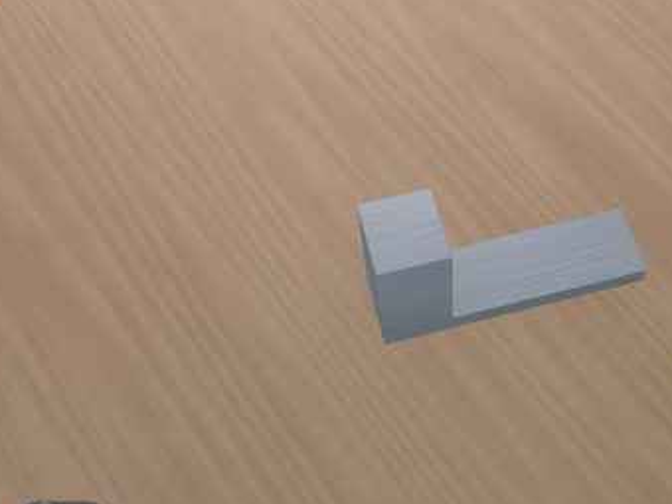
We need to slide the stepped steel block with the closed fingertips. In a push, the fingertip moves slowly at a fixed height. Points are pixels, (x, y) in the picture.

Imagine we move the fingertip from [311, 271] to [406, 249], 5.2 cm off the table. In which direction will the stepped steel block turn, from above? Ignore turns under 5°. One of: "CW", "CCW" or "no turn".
no turn
